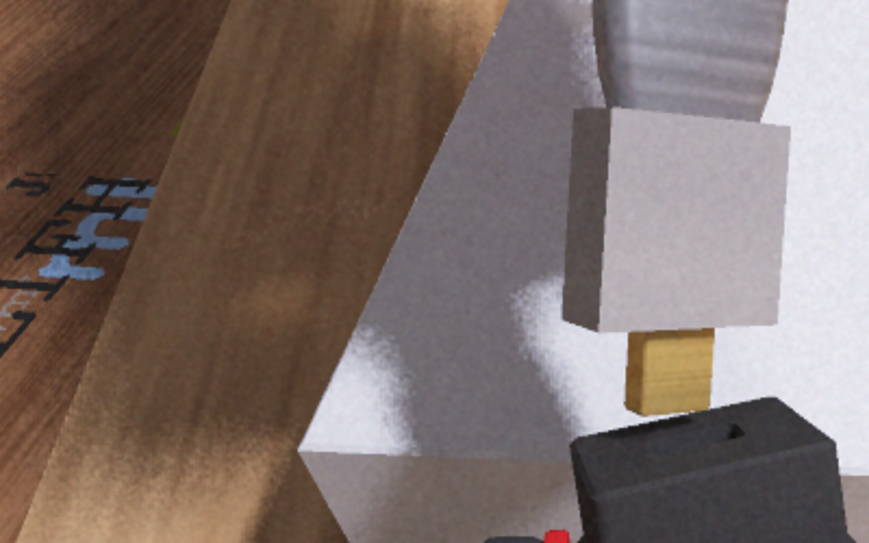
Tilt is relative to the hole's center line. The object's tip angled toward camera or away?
toward
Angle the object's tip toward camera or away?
away
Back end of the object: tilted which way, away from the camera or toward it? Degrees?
Away from the camera, 2°
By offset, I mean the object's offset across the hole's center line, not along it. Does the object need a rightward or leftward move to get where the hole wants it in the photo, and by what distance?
Rightward, 2 mm
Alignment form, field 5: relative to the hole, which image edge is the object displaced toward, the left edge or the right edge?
Left edge
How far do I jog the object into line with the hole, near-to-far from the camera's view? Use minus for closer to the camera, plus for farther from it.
-2 mm
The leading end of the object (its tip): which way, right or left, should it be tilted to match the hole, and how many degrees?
Right, 12°
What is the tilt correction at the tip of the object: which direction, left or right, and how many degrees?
Right, 12°
